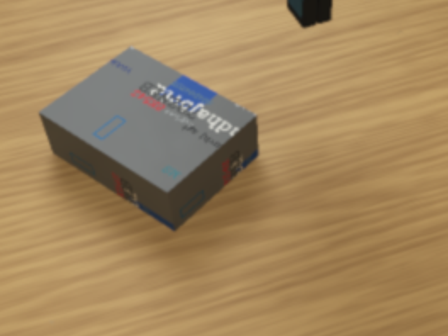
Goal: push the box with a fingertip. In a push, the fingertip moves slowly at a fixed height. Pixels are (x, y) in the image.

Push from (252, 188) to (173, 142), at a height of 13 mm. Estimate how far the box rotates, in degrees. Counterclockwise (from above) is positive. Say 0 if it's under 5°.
0
